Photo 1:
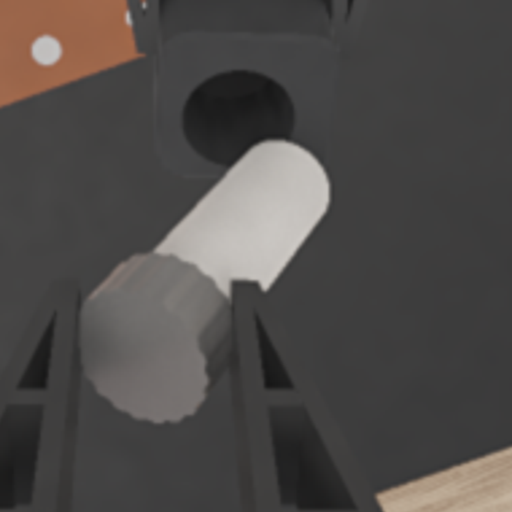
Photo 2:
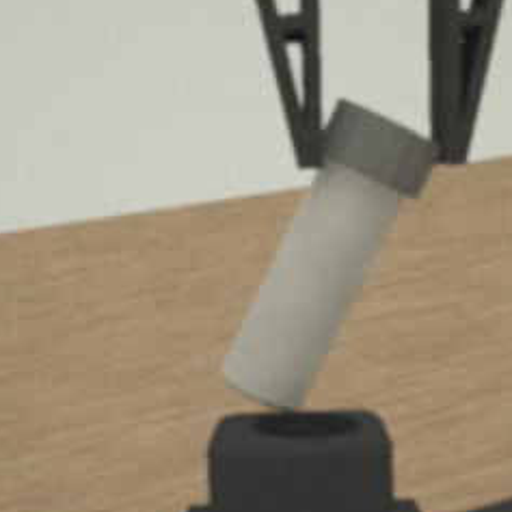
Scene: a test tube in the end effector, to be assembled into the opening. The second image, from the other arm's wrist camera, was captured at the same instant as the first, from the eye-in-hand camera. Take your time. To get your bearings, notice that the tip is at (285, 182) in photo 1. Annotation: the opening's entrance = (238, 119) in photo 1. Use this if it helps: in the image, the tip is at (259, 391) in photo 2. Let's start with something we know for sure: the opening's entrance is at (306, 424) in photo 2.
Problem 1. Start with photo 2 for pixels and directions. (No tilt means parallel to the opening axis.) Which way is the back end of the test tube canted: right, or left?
It's canted right.

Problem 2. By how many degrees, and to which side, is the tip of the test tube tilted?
27° to the left

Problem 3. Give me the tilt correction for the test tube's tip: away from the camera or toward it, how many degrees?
Toward the camera, 6°

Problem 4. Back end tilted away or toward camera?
toward

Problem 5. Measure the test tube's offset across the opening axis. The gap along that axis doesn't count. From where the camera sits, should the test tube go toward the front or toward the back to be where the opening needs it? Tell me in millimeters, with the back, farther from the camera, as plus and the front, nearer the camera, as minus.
-11 mm

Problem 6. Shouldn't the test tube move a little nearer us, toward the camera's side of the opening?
Yes

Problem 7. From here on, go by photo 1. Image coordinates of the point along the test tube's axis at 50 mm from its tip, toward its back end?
(171, 318)

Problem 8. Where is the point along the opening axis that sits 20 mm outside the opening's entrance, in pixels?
(245, 178)

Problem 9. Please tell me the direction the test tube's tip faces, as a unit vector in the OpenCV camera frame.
[0.47, -0.32, 0.82]

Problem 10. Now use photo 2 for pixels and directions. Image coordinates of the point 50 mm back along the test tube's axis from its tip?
(366, 174)

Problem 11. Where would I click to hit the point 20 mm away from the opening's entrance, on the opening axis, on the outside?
(303, 325)

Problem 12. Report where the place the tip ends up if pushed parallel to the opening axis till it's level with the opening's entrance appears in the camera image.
(260, 414)

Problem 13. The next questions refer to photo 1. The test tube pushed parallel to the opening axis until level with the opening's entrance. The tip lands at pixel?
(282, 168)

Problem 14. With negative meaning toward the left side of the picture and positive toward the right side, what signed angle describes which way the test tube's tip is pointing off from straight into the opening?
+26°

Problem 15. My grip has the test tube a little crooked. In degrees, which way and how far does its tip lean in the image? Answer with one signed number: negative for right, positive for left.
-26°
